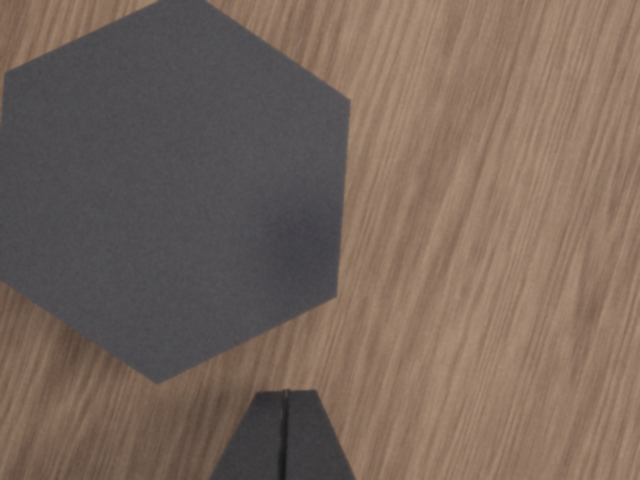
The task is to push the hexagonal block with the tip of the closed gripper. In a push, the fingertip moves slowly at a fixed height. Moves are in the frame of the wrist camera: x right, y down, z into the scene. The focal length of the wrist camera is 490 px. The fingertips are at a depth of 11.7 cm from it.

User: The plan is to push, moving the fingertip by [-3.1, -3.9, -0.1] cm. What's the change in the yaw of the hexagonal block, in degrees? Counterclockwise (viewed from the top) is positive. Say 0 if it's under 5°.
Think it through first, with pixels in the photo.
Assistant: The push goes from [287, 405] to [158, 241].
In the photo, it goes mostly up.
The center of mass is at [189, 192].
The push's line passes left of the center of mass.
Pushing up, left of the center of mass, turns it clockwise.
Answer: -26

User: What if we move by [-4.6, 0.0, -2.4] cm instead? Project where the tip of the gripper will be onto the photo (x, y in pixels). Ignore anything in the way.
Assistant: [36, 447]

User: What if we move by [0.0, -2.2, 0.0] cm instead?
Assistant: [287, 311]
